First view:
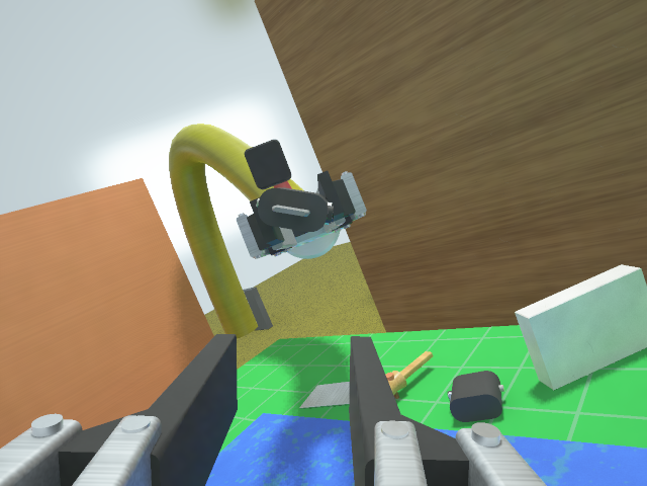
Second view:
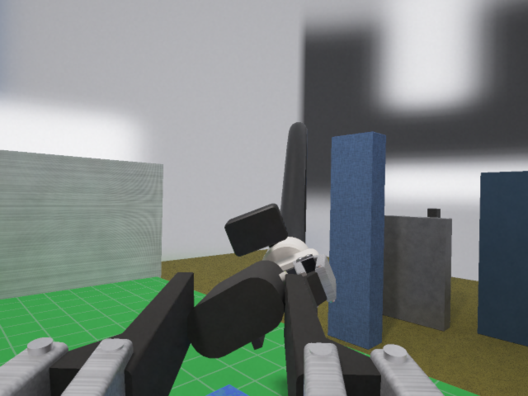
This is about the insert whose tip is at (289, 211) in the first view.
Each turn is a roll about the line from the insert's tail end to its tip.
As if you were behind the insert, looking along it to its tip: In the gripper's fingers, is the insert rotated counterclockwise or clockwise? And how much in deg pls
31 degrees counterclockwise
